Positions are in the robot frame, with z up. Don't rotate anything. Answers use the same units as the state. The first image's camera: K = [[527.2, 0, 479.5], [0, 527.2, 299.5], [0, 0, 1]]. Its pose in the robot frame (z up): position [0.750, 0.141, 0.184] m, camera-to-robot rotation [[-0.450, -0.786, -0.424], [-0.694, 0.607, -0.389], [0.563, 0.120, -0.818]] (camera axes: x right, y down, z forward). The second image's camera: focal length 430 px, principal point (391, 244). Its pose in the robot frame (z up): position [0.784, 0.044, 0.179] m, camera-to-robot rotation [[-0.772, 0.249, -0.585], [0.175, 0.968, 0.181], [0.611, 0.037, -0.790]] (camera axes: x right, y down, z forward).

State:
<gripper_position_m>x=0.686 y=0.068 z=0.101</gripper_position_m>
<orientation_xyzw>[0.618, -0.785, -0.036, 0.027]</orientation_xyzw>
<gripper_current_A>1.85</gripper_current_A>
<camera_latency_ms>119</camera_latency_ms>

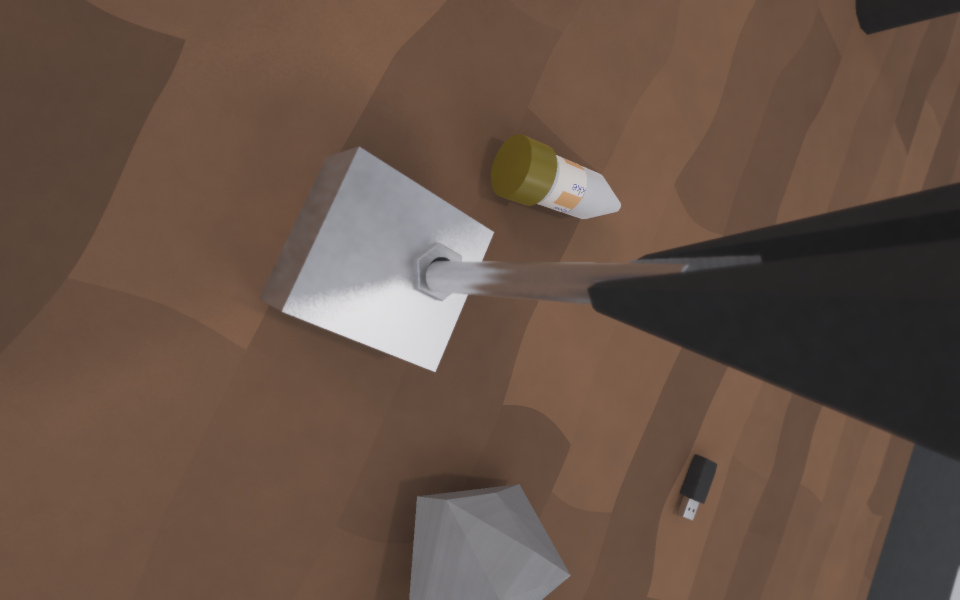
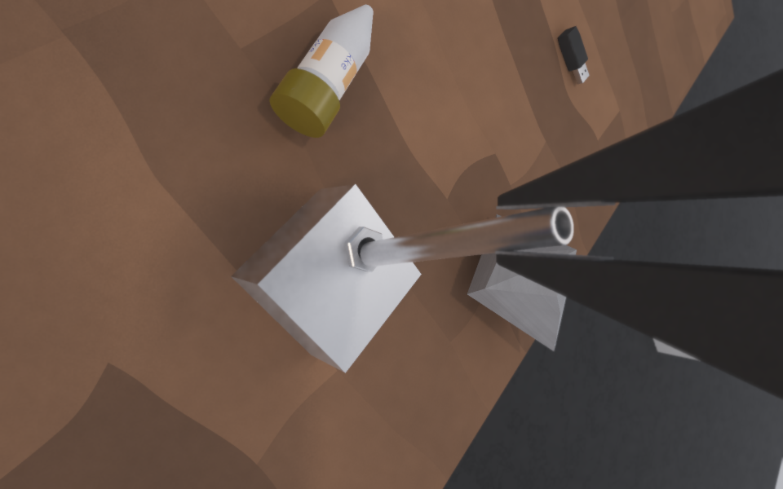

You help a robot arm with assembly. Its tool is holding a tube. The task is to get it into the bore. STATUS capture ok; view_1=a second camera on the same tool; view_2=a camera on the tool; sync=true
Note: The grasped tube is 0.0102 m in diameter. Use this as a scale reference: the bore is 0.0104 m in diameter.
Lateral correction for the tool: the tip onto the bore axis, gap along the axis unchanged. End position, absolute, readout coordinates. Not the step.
x=0.686 y=0.066 z=0.101
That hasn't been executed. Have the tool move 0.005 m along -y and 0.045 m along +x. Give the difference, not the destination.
x=0.045 y=-0.005 z=0.000
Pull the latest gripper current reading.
1.85 A
